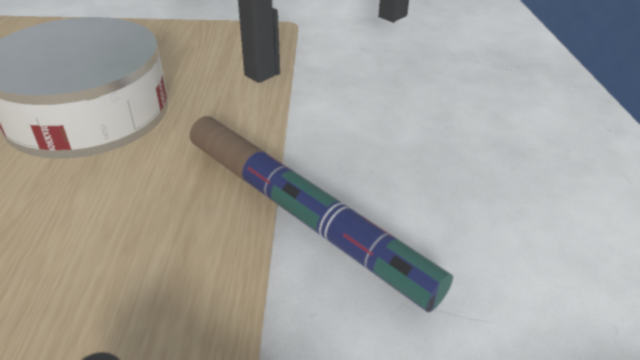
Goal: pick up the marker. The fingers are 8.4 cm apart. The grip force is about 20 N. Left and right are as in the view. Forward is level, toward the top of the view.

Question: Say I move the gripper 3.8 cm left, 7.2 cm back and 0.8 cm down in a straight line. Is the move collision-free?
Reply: Yes.
